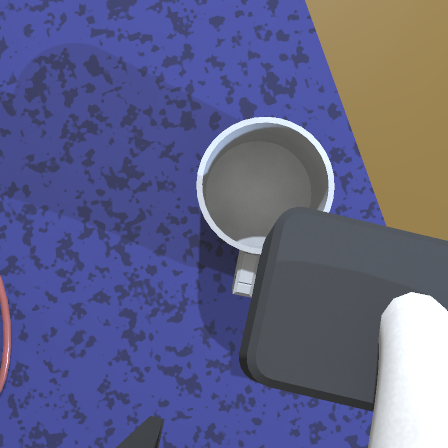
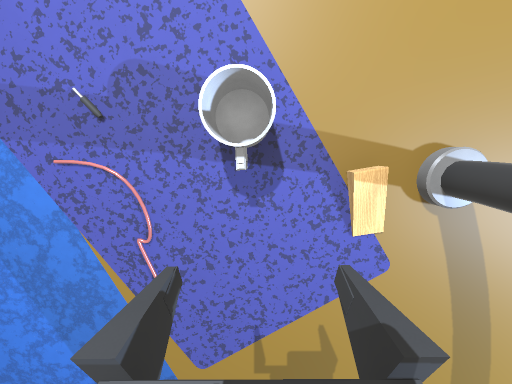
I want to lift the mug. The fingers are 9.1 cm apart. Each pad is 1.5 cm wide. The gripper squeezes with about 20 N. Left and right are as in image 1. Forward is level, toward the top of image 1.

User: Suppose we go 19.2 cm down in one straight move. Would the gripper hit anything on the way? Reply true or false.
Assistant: false
